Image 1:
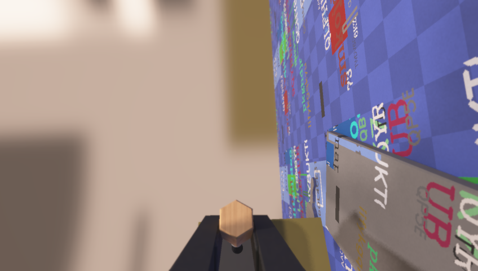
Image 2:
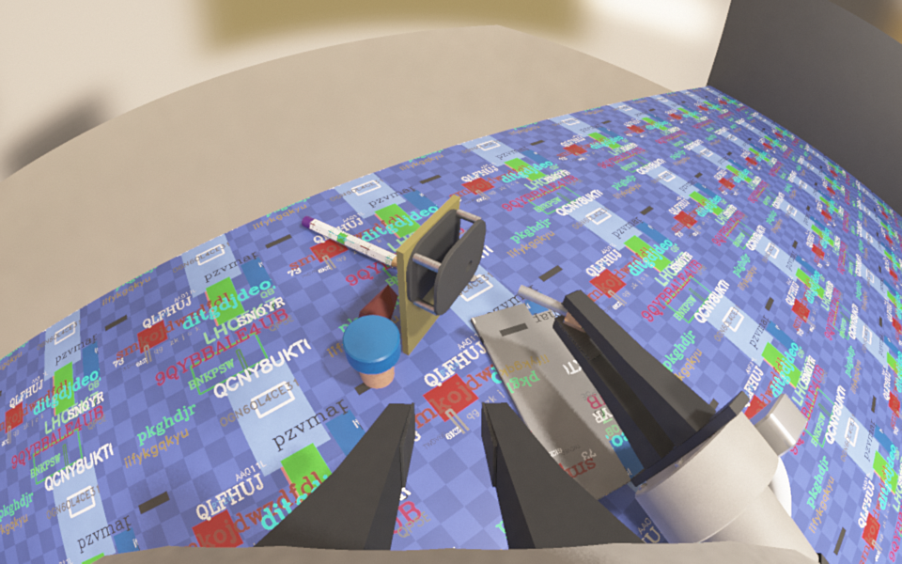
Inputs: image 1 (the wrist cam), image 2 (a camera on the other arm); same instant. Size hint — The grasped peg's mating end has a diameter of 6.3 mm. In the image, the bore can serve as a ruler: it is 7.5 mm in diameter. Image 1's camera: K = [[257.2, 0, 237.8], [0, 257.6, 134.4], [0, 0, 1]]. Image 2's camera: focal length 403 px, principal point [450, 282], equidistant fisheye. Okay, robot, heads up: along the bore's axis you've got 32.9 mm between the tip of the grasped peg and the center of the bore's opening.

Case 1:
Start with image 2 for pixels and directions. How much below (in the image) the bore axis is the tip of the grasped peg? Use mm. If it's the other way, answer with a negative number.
0.7

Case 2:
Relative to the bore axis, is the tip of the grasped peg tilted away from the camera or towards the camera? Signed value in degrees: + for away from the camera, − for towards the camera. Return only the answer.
-2
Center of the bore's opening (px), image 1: [237, 247]
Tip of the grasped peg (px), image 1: [236, 240]
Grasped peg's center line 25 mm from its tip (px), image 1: [236, 231]
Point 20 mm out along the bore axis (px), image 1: [236, 243]
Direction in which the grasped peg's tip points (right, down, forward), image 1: [0.00, 0.52, 0.85]
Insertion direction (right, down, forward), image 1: [0.02, 0.51, 0.86]
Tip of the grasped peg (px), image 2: [519, 289]
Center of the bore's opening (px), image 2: [469, 266]
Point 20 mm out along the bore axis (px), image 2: [499, 279]
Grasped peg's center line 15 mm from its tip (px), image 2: [543, 300]
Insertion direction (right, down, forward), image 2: [-0.87, -0.39, 0.31]
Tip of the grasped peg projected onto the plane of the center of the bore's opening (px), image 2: [468, 267]
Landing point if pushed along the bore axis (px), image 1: [237, 248]

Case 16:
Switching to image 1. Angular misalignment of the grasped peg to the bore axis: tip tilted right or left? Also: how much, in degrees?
1 deg left
